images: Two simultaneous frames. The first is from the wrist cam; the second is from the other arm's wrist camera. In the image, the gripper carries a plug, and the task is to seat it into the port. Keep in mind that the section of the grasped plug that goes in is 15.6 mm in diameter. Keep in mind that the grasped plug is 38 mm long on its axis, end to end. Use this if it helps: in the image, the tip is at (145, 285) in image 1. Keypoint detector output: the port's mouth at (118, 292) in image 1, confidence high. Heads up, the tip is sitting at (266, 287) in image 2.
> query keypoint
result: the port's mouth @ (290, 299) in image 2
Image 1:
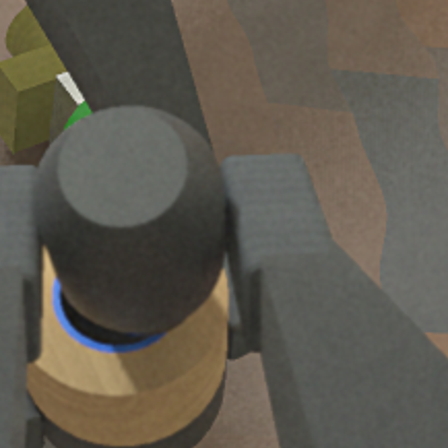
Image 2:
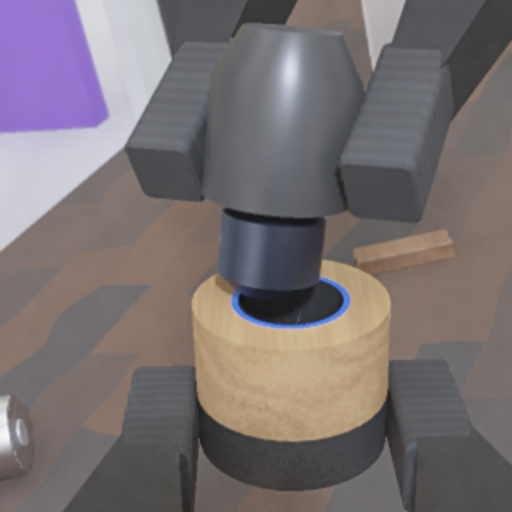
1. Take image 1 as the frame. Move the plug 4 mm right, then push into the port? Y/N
No. That move goes the wrong way. Tilt the plug's tail end 3 degrees right and 11 degrees away from the camera, pivoting on its tip. Move the plug 4 mm left. Then guide it straight in.
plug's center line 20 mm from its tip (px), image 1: (134, 229)
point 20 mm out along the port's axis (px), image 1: (111, 209)
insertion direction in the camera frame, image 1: [0.06, 0.68, 0.73]
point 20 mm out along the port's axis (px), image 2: (289, 174)
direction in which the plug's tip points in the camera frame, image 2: [-0.09, 0.96, 0.28]
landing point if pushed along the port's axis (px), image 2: (267, 296)
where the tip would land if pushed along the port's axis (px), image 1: (146, 290)
